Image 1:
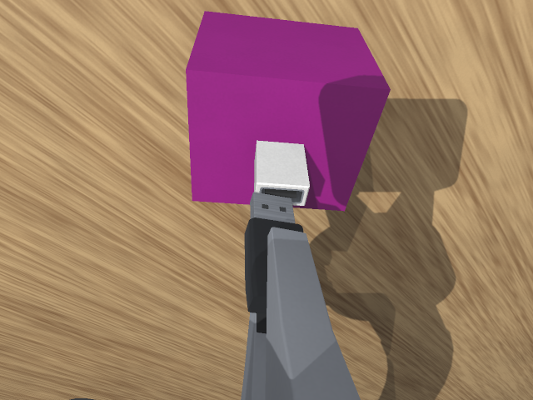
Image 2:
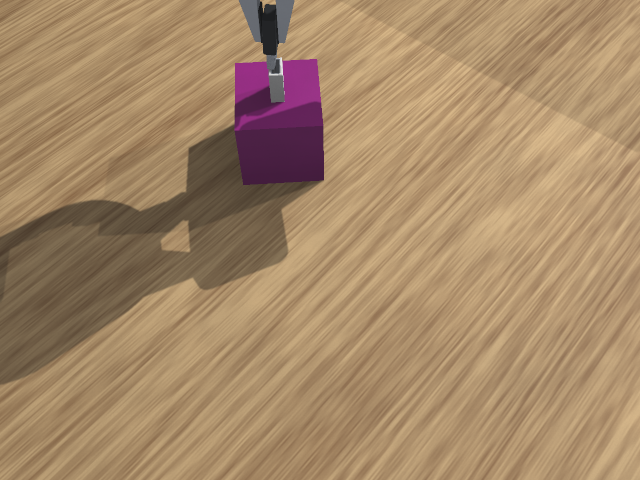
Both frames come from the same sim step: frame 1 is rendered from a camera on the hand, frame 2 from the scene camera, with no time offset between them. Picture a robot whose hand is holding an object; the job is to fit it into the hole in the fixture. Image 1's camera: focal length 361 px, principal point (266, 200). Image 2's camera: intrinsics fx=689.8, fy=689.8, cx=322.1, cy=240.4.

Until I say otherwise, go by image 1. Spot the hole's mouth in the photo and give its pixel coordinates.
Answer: (281, 195)

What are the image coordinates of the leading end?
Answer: (270, 200)

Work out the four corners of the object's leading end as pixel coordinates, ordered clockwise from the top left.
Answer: (253, 191), (291, 197), (287, 208), (249, 202)

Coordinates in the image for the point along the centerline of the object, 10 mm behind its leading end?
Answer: (272, 224)

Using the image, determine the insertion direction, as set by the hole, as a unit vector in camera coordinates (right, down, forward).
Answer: [-0.01, -0.70, 0.71]

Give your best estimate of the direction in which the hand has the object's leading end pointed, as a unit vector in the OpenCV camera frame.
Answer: [-0.05, -0.68, 0.73]

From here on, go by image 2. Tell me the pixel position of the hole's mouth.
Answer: (275, 66)

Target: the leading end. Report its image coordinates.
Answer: (272, 62)

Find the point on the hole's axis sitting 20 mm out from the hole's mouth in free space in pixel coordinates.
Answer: (273, 38)

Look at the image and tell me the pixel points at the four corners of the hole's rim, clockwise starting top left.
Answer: (271, 59), (279, 59), (279, 73), (271, 73)

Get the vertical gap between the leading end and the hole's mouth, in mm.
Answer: 0 mm

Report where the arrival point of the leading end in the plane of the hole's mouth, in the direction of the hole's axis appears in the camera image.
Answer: (272, 63)

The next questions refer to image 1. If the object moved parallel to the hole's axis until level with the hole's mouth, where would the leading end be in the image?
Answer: (270, 199)

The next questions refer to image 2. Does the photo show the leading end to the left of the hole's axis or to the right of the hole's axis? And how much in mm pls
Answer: left, 2 mm

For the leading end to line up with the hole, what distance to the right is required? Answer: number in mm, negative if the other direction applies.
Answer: 2

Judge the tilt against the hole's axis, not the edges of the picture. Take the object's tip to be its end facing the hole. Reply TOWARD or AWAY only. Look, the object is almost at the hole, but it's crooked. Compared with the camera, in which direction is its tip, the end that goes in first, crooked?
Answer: AWAY

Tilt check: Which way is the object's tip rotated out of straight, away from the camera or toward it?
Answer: The tip is rotated 2° away from the camera.

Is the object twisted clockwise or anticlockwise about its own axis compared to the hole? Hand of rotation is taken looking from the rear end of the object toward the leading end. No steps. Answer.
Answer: clockwise

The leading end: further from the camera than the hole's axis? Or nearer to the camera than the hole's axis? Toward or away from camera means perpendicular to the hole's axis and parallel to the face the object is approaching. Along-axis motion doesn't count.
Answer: further

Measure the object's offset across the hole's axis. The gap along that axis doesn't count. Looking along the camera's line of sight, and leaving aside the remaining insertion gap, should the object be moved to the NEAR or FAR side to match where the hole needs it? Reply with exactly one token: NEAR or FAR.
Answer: NEAR

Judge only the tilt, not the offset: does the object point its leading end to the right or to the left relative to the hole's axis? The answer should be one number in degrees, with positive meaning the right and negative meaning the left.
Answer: -2

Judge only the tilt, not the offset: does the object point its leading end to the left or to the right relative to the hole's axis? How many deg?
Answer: left, 2°
